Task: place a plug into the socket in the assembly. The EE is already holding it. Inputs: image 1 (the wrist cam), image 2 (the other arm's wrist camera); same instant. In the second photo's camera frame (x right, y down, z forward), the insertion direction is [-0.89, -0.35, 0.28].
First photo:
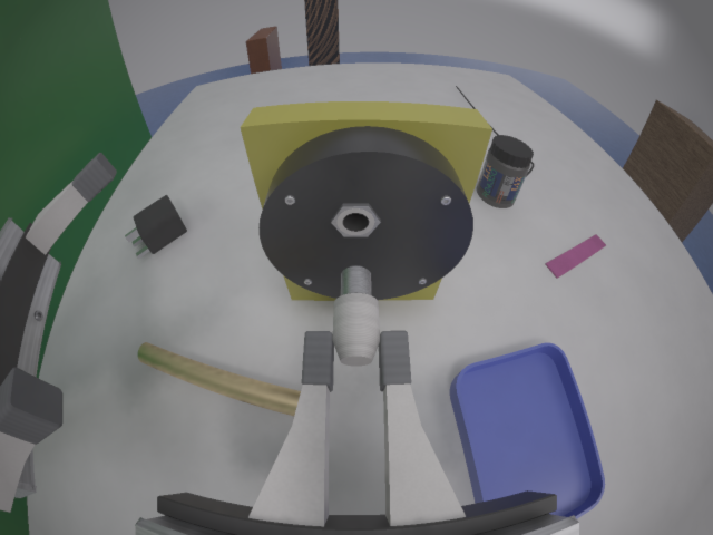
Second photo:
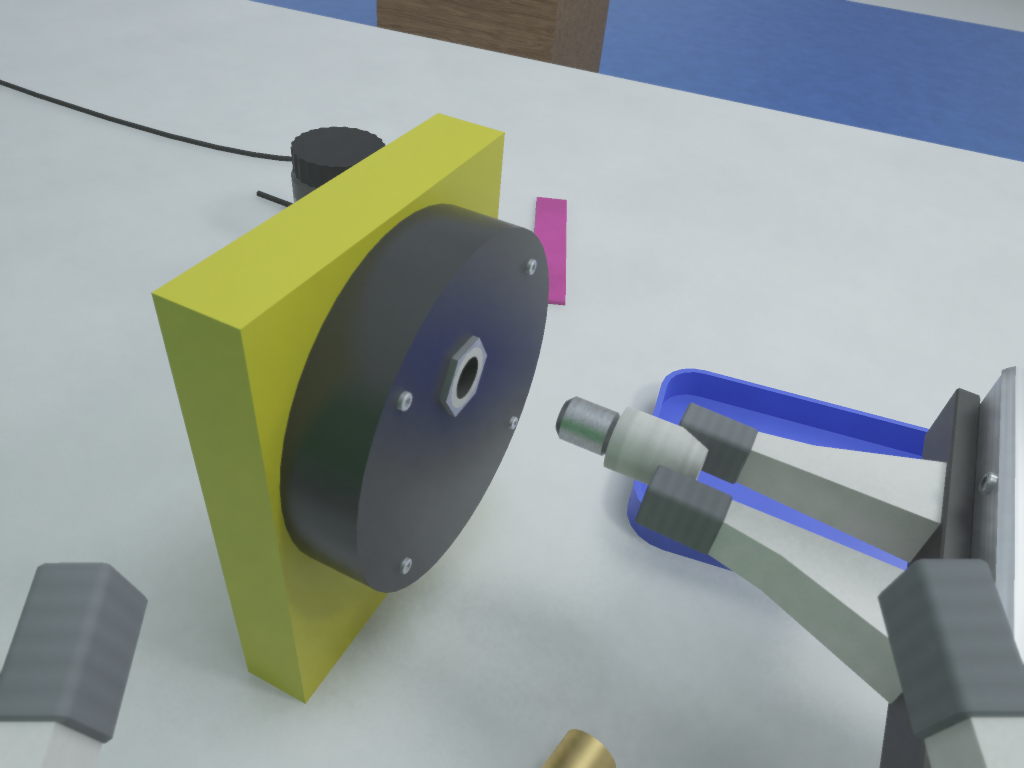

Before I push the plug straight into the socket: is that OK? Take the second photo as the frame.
Yes. It's lined up and straight, so push it straight in.
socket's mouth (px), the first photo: (355, 222)
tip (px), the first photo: (356, 271)
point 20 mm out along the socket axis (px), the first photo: (355, 259)
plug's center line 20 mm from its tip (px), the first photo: (356, 320)
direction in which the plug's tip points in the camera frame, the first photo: [0.00, -0.80, 0.60]
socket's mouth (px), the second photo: (467, 377)
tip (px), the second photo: (562, 415)
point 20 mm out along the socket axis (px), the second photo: (539, 406)
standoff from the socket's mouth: 25.9 mm
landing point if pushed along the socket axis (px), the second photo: (467, 377)
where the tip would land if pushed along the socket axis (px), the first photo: (355, 222)
